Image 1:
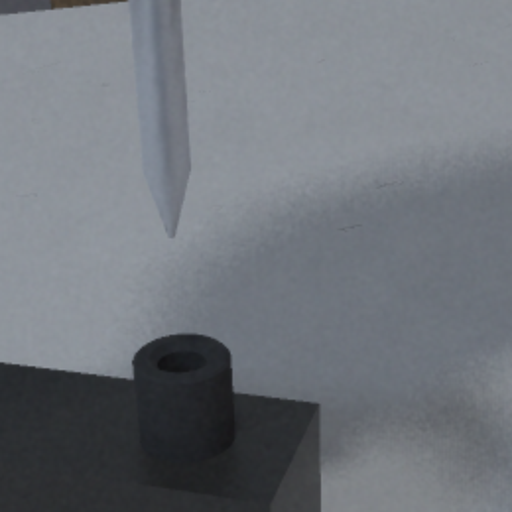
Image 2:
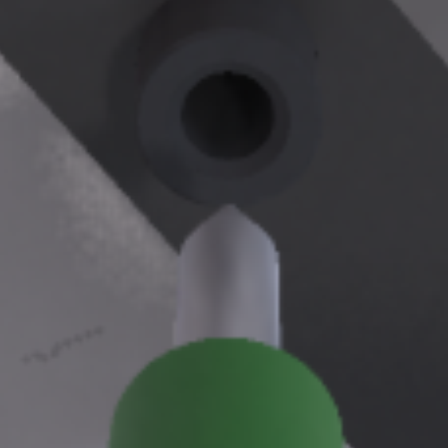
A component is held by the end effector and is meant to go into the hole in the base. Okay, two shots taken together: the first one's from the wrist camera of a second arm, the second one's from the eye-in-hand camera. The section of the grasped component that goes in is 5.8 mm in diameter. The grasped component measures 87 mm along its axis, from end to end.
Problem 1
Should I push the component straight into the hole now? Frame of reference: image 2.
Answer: Yes. It's lined up and straight, so push it straight in.
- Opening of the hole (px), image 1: (181, 356)
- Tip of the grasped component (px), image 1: (171, 236)
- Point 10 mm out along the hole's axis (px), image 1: (175, 287)
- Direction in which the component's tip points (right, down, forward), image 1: [0.06, 0.86, 0.50]
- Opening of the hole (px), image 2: (227, 121)
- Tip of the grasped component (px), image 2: (229, 210)
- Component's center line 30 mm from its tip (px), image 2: (226, 418)
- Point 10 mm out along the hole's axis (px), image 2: (228, 172)
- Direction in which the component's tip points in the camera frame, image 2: [0.01, -0.28, 0.96]
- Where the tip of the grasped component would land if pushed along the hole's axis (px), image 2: (228, 121)
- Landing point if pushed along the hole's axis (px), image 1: (181, 356)
